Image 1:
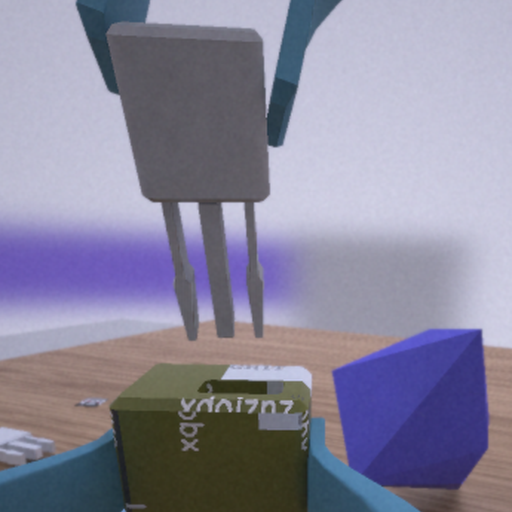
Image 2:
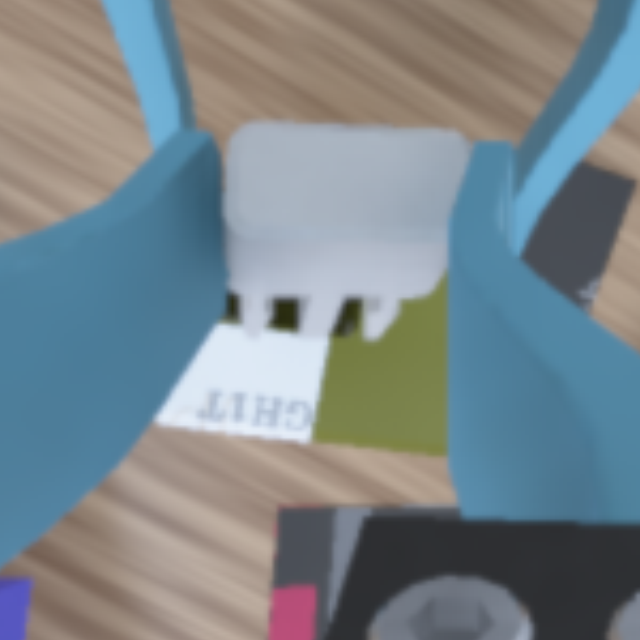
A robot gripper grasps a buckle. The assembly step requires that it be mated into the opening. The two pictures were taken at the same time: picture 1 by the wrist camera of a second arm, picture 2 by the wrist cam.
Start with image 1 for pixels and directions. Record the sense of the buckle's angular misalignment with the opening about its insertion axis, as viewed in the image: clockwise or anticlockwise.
anticlockwise
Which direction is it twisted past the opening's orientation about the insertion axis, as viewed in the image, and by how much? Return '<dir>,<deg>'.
counterclockwise,8
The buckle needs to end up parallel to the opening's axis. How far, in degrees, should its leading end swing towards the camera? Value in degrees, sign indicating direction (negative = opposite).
20
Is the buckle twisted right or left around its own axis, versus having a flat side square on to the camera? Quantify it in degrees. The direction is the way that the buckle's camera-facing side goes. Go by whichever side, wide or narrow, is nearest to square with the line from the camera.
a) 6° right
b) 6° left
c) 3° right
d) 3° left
b
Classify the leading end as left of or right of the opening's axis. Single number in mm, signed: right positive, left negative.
-3
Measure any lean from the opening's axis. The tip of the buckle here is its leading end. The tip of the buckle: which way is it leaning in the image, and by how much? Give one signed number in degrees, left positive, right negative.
-3°
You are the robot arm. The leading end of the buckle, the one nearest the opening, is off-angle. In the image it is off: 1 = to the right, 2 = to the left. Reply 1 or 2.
1
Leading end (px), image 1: (226, 329)
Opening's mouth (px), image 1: (242, 386)
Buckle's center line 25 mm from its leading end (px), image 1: (211, 209)
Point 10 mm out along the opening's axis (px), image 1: (240, 343)
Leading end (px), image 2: (313, 308)
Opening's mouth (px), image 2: (290, 294)
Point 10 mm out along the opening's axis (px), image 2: (290, 305)
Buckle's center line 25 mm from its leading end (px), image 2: (330, 254)
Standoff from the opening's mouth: 13 mm
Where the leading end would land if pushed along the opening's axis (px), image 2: (311, 293)
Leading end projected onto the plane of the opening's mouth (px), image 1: (229, 387)
